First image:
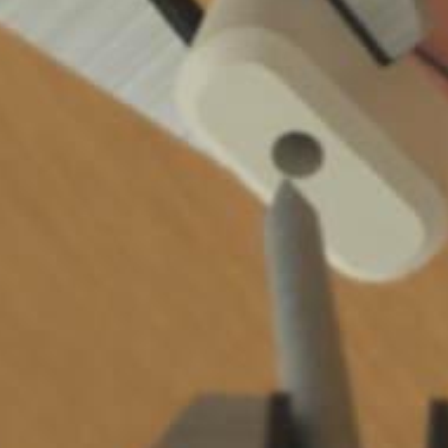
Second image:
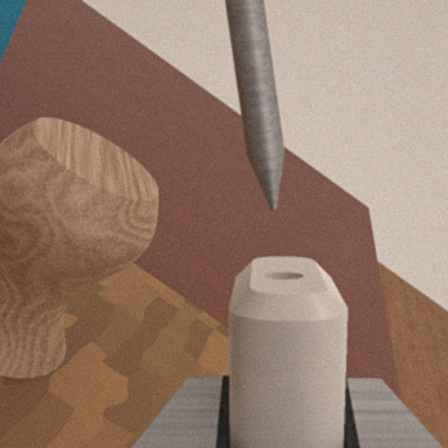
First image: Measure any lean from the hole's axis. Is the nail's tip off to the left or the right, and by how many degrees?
The left, 12°
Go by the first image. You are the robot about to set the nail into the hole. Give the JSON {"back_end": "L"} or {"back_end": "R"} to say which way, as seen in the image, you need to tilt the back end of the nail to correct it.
{"back_end": "L"}
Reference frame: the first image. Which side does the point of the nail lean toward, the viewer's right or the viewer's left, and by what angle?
The viewer's left, 12°
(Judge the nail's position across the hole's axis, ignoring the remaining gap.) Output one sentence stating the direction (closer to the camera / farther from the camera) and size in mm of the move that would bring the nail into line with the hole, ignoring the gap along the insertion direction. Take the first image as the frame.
Move it 1.9 mm farther from the camera.
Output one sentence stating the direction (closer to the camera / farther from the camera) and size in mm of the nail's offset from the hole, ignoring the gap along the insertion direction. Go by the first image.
The nail is 1.9 mm closer to the camera.
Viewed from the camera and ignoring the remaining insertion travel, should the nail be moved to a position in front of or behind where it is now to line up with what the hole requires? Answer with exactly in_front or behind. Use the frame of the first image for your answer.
behind
